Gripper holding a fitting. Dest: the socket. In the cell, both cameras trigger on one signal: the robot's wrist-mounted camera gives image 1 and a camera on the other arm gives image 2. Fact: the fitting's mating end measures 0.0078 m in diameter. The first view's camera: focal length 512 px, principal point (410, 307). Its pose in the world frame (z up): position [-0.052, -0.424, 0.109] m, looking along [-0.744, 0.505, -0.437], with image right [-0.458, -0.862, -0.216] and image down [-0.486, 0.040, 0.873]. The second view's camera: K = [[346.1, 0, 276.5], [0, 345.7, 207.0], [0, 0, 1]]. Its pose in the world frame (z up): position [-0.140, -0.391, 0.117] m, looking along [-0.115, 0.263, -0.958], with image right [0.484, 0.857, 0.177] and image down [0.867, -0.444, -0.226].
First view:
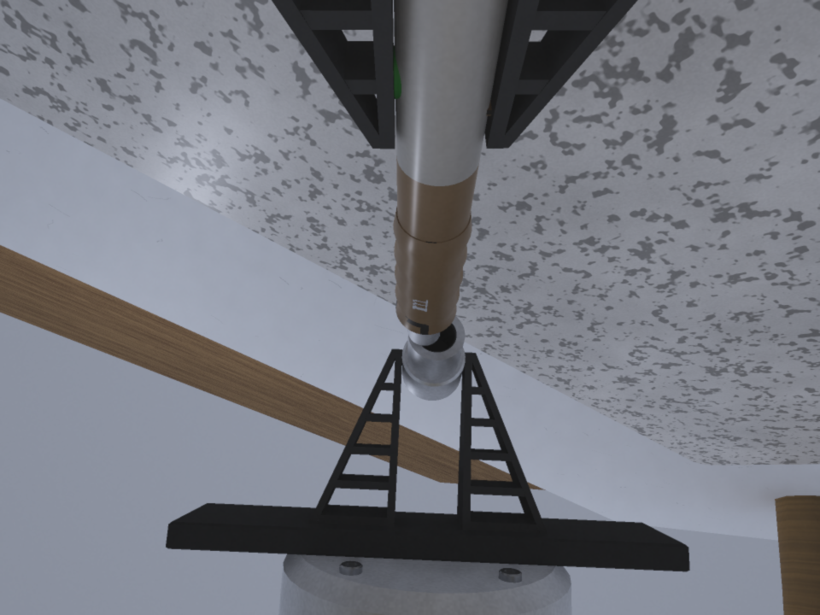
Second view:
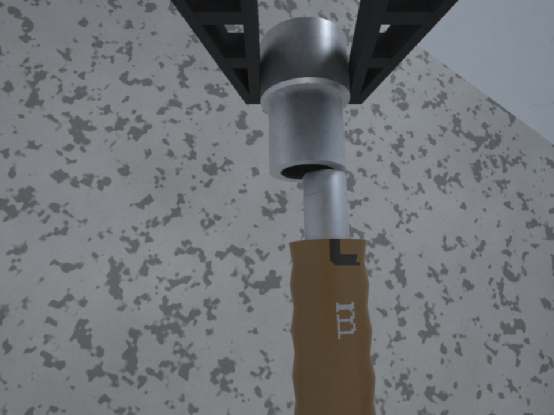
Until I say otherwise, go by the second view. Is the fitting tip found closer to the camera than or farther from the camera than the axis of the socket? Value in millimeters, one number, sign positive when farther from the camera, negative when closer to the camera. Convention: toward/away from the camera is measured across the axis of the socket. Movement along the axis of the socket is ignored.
0.6
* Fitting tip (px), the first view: (424, 331)
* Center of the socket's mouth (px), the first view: (436, 333)
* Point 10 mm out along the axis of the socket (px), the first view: (439, 314)
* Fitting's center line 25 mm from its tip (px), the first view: (428, 275)
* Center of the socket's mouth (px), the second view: (307, 172)
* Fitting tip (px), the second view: (324, 175)
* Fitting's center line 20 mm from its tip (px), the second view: (329, 289)
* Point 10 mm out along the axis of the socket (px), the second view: (309, 227)
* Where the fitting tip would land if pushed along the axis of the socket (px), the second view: (323, 172)
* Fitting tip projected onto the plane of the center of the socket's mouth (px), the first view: (424, 332)

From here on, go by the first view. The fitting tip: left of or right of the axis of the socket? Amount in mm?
3.0 mm left

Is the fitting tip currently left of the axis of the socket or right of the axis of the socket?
Left
